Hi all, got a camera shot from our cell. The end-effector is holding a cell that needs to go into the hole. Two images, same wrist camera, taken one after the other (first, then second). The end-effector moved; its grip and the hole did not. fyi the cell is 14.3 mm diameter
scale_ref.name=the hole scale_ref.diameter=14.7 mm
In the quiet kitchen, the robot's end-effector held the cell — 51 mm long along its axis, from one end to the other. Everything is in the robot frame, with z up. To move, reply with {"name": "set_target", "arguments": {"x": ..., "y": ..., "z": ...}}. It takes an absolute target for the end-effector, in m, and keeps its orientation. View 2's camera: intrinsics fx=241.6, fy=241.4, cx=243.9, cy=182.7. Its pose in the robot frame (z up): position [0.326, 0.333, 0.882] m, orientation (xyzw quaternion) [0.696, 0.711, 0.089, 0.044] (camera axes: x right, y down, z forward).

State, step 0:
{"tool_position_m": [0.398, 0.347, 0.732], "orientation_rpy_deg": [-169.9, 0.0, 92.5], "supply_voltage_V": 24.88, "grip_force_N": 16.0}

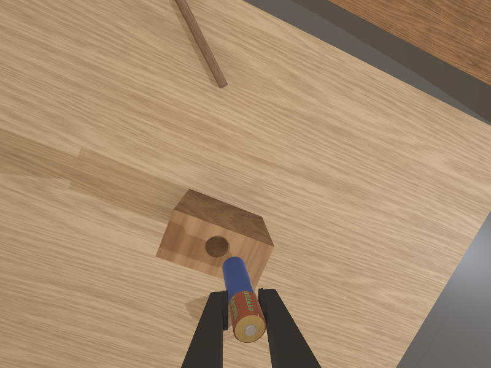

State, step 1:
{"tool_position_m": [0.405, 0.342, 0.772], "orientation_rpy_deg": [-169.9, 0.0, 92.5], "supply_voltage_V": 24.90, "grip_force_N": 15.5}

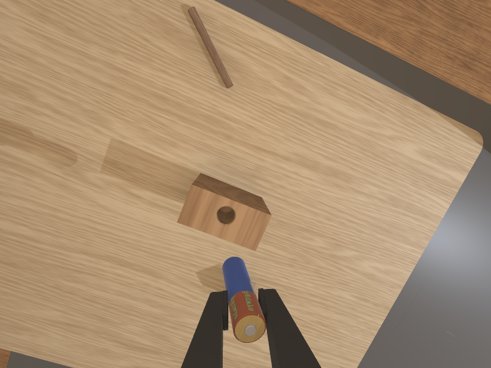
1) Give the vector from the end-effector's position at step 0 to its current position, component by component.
[0.007, -0.005, 0.040]

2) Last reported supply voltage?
24.90 V

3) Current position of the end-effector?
[0.405, 0.342, 0.772]

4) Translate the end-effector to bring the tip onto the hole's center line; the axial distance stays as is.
{"name": "set_target", "arguments": {"x": 0.387, "y": 0.336, "z": 0.772}}

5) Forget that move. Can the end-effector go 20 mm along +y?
{"name": "set_target", "arguments": {"x": 0.405, "y": 0.362, "z": 0.772}}
